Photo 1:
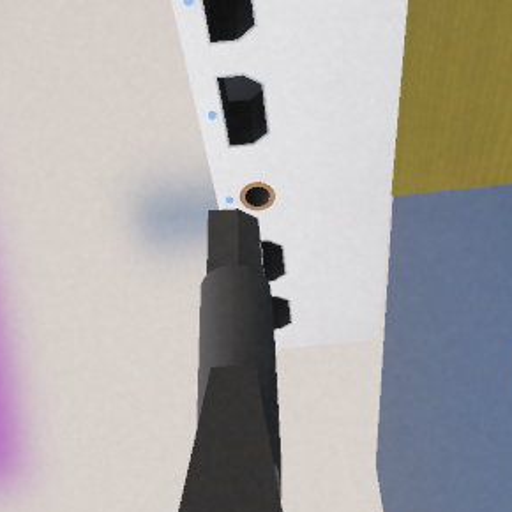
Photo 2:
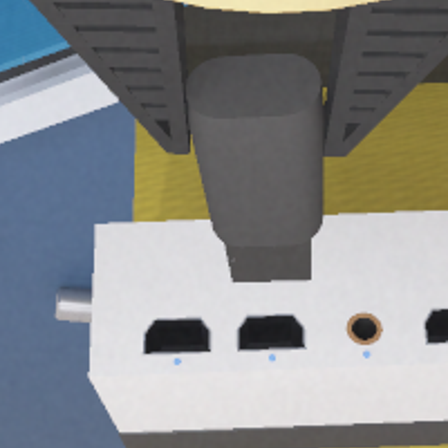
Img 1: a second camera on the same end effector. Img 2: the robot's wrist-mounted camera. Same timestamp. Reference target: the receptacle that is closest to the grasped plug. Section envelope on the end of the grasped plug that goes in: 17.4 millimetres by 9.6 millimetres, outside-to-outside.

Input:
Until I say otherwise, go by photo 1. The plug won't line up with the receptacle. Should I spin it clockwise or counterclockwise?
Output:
Spin it 3° counterclockwise.
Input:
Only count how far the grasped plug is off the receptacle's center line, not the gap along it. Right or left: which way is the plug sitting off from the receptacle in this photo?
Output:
left
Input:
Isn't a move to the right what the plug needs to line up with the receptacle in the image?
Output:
Yes
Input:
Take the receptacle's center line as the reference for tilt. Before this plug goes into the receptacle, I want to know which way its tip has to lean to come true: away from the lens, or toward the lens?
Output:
Toward the lens
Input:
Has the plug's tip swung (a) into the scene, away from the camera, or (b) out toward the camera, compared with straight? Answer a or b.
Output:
a
